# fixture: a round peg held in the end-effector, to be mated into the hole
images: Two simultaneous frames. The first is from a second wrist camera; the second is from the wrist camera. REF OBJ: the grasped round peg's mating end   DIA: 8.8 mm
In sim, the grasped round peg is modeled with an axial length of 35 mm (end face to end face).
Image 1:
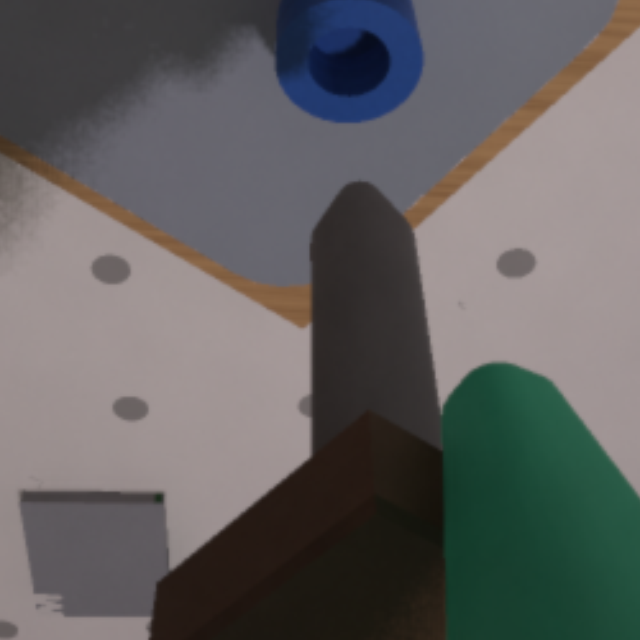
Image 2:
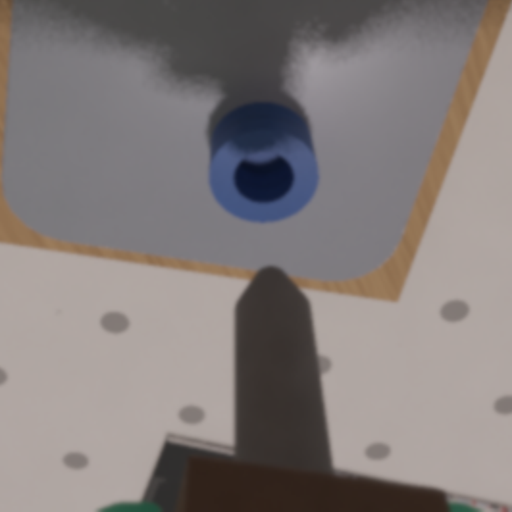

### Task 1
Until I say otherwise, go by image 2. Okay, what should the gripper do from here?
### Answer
It's lined up and straight, so push it straight in.
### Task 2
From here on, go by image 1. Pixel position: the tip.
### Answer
[359, 198]
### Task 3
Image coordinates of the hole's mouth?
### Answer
[349, 62]
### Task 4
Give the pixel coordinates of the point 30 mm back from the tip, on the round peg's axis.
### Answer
[386, 560]
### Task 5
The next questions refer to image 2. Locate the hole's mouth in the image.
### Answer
[263, 178]
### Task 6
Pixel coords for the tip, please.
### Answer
[270, 278]
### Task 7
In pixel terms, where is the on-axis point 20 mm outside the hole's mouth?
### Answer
[270, 272]
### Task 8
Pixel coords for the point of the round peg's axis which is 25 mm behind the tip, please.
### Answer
[284, 484]
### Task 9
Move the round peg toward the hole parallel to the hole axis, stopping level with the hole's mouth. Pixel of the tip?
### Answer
[263, 178]
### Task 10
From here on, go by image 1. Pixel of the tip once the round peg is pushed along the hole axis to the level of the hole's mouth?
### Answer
[348, 63]
